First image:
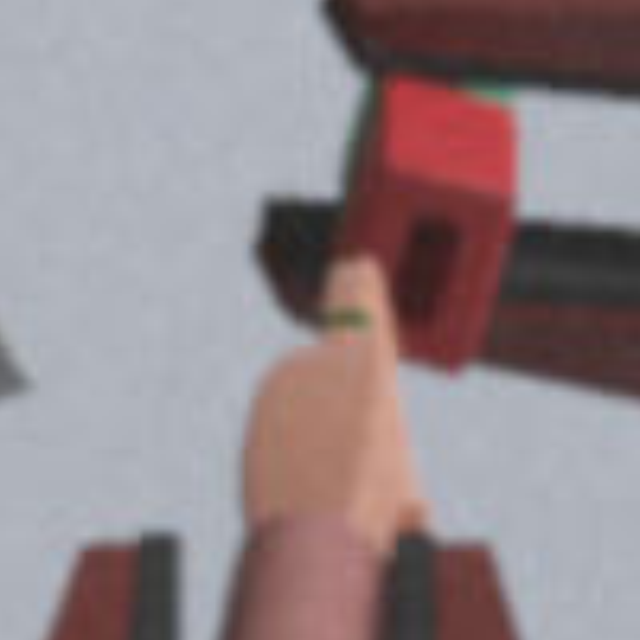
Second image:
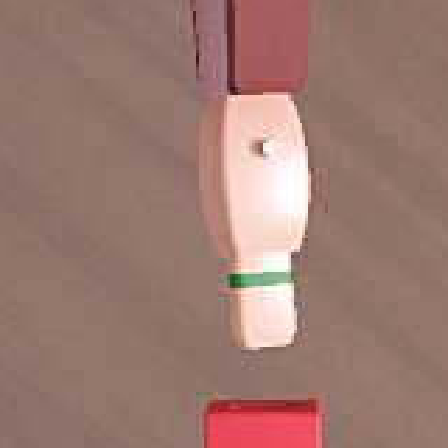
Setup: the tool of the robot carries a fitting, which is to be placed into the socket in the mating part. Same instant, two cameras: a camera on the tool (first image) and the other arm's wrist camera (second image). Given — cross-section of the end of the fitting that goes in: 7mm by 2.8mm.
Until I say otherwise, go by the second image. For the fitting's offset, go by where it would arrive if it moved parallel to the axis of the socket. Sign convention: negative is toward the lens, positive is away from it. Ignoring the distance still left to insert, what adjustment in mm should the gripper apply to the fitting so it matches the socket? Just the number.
-3.3
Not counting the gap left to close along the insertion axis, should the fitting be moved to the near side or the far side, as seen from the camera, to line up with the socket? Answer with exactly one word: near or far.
near
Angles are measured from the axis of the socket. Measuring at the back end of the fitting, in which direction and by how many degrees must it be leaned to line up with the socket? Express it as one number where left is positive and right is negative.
-3°
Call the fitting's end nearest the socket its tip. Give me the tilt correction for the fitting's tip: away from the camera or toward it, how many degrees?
Away from the camera, 3°
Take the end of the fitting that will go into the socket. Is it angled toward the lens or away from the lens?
Toward the lens
